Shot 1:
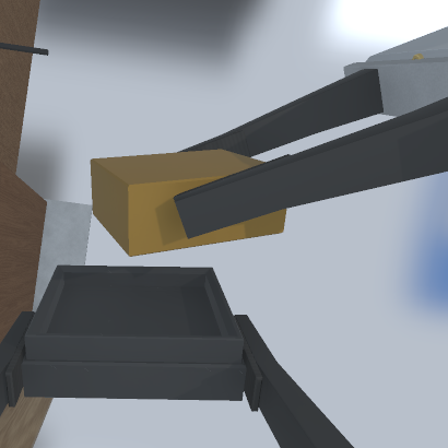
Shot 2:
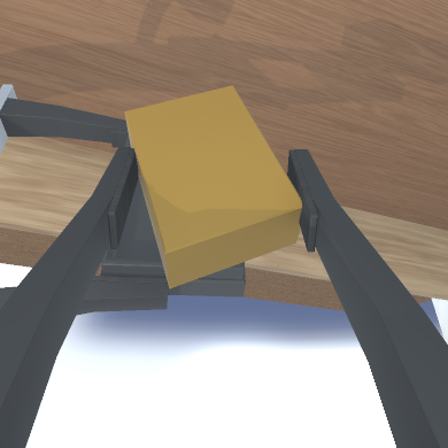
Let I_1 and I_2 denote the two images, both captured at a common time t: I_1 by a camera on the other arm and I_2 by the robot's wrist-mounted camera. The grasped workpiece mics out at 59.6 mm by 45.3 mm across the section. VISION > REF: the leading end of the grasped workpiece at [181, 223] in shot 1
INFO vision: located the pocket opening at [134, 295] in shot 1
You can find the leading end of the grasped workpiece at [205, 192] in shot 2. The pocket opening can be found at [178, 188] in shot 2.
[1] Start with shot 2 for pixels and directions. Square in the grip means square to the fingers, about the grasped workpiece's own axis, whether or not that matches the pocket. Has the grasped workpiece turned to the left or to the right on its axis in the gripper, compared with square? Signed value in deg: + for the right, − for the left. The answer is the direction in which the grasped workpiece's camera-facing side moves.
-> 20
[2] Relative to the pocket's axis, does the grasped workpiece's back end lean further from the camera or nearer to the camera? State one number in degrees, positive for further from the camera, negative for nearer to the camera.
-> 1
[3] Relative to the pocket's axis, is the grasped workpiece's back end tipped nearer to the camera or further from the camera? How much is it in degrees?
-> 1 degree further
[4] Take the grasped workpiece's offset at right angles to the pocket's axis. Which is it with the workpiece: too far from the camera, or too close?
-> Too close to the camera, 18.5 mm.
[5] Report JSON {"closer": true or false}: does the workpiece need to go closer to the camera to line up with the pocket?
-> {"closer": false}
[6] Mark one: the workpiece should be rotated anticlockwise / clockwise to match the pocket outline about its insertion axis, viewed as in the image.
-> clockwise
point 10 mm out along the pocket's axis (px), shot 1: [134, 271]
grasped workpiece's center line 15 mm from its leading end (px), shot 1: [183, 186]
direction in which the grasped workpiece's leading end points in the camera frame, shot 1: [0.01, 0.93, 0.38]
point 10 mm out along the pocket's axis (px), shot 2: [178, 175]
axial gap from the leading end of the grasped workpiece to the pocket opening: 25.4 mm
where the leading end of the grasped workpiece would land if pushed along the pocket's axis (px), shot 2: [204, 226]
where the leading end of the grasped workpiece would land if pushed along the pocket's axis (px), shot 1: [178, 282]
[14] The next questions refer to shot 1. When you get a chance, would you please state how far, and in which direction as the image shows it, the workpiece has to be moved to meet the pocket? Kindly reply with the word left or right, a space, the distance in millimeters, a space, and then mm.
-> left 17.2 mm
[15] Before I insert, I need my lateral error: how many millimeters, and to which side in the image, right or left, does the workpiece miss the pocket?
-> 17.2 mm, right
